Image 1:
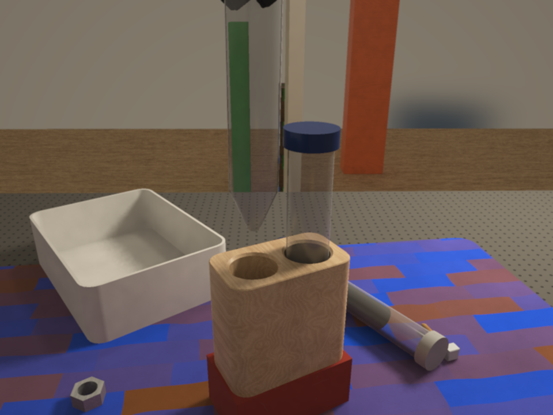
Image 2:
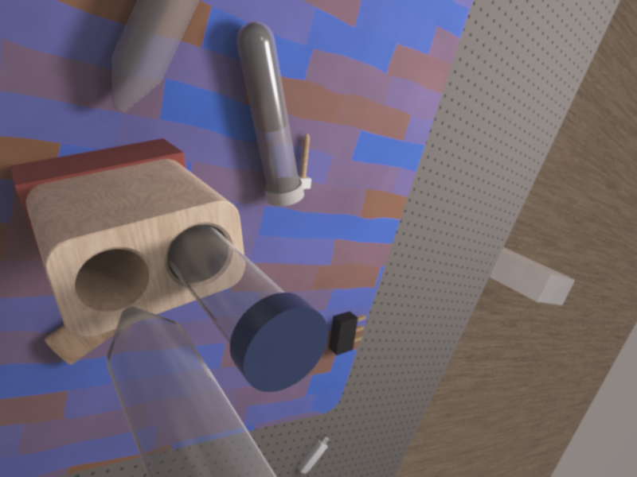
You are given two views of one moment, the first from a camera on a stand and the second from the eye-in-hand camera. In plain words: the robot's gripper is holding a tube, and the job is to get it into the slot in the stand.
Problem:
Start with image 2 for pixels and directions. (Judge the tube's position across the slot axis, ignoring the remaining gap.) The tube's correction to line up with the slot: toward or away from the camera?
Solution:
Toward
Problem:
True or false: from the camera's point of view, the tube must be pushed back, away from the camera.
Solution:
False
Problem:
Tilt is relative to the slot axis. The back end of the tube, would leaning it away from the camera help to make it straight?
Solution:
No
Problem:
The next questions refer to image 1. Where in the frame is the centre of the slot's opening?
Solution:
[253, 265]
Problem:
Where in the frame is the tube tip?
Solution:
[253, 228]
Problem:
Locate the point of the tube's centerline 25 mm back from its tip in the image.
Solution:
[253, 186]
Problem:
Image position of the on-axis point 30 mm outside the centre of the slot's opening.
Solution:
[252, 217]
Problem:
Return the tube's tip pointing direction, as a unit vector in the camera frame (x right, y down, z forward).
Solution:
[-0.02, 0.91, 0.42]
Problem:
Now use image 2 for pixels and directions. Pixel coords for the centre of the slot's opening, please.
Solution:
[114, 282]
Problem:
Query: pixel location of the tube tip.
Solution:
[130, 314]
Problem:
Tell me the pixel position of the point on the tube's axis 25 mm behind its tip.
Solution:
[150, 354]
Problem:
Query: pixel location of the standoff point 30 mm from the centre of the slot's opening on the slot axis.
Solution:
[134, 319]
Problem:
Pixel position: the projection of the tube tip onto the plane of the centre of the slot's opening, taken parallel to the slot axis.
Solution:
[115, 285]
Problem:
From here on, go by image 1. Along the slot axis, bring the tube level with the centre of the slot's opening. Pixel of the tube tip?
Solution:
[254, 266]
